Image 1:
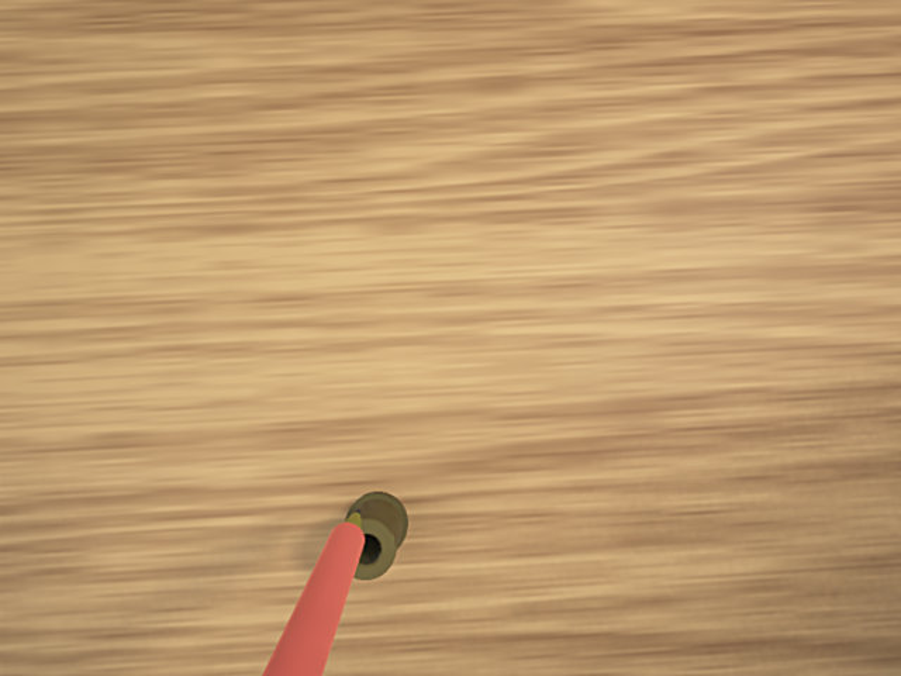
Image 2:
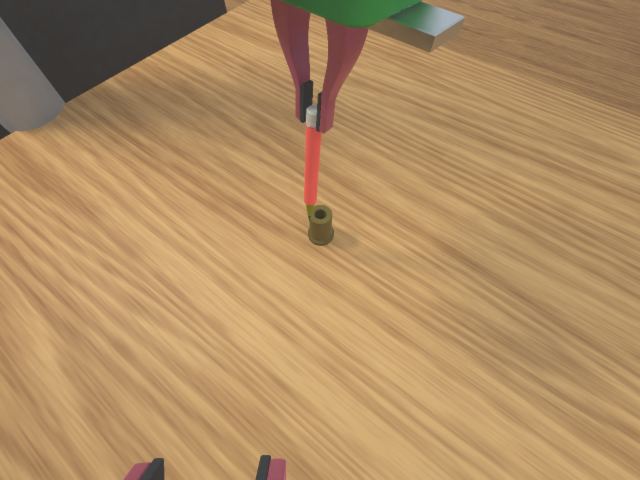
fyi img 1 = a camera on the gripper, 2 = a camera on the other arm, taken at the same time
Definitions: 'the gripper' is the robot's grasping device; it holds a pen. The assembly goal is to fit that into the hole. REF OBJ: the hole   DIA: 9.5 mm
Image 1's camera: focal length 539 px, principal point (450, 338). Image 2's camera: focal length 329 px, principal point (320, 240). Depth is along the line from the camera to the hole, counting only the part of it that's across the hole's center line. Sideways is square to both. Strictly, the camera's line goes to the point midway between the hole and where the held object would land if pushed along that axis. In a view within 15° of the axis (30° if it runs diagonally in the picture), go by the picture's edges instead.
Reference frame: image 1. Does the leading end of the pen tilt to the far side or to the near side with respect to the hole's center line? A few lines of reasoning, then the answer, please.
Leading end at (358, 510)
50 mm back along its center line: (323, 598)
If it were straight, that would be at (322, 570)
The difference has a component of 25.8 px to the far side
At about 5.02 px/mm, that's 25.8 / 5.02 = 5.1 mm
Its tail end leans asin(5.1 / 50) = 6° that way, so its leading end points to the near side
Final answer: Near side
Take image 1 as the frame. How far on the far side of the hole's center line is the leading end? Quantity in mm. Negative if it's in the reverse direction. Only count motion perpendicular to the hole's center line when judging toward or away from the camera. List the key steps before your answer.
Image 1: leading end at (358, 510), hole at (365, 549)
Image 2: leading end at (309, 219), hole at (320, 213)
Let g be the gap along the axis, d the offset away from image 1's camera, and s the offset to the right in image 1
s ≈ -7.4 mm
In image 1 it looks -9.1 mm out along the axis: 0.32 g + 0.95 d + 0.06 s = -9.1
In image 2 it looks -3.9 mm out along the axis: 0.58 g + 0.3 d + 0.76 s = -3.9
Solving: g = 9.3 mm, d = -12.2 mm
Final answer: -12.2
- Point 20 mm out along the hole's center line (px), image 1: (356, 572)
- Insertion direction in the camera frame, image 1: [-0.02, 0.07, 1.00]
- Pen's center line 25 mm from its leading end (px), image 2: (310, 196)
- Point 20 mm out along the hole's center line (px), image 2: (320, 198)
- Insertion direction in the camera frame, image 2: [0.01, 0.51, 0.86]
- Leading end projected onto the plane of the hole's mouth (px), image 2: (309, 225)
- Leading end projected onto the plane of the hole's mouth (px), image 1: (362, 503)
